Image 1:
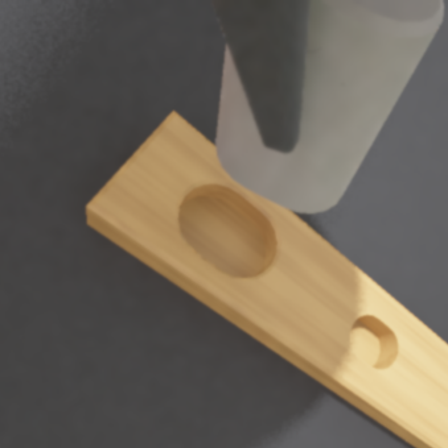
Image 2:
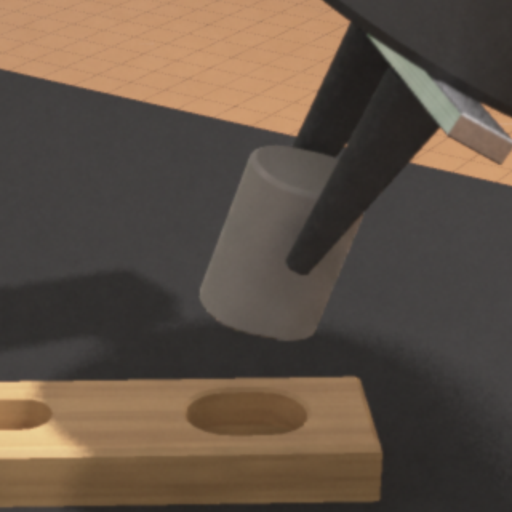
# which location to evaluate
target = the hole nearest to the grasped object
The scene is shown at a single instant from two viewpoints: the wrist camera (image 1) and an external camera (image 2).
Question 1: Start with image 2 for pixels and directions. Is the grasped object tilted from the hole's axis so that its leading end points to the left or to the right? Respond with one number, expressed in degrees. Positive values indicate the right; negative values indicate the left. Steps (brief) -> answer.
Leading end at (256, 313)
30 mm back along its center line: (295, 215)
If it were straight, that would be at (259, 204)
The difference has a component of 36.0 px to the right
At about 4.06 px/mm, that's 36.0 / 4.06 = 8.9 mm
Its rear end leans asin(8.9 / 30) = 17° that way, so its leading end points to the left
=> -17
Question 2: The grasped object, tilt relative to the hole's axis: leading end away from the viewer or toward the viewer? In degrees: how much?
5° away
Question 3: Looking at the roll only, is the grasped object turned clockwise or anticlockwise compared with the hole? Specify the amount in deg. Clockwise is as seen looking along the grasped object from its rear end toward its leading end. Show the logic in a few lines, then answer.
Across its leading end, its midline runs from (203, 302) to (308, 323)
Matched to the hole, that would run from (203, 299) to (309, 326)
So it's rolled about 5° anticlockwise
=> 5° anticlockwise
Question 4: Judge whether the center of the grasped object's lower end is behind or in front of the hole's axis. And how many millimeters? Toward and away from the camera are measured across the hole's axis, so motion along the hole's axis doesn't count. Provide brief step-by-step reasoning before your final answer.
Image 2: leading end at (256, 313), hole at (246, 410)
Image 1: leading end at (282, 166), hole at (231, 230)
Let g be the gap along the axis, d the offset away from image 2's camera, and s the offset to the right in image 2
s ≈ 1.9 mm
In image 2 it looks 24.8 mm out along the axis: 0.87 g + 0.49 d = 24.8
In image 1 it looks 19.1 mm out along the axis: 0.43 g - 0.9 d - 0.04 s = 19.1
Solving: g = 31.9 mm, d = -6.1 mm
=> 6.1 mm in front
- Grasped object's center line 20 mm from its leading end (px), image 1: (305, 94)
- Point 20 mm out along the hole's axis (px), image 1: (254, 207)
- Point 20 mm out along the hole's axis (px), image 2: (248, 343)
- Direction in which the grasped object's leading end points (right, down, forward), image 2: [-0.28, 0.83, 0.48]
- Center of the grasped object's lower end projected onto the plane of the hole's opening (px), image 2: (253, 422)
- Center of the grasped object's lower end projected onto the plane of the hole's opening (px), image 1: (239, 212)
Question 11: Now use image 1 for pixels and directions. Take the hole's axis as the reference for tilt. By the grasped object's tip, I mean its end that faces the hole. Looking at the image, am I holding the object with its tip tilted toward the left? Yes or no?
No
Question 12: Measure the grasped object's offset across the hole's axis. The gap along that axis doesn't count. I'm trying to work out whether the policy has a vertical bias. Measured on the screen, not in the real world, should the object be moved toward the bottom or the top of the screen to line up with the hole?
Bottom
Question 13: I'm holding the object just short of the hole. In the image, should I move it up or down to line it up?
down
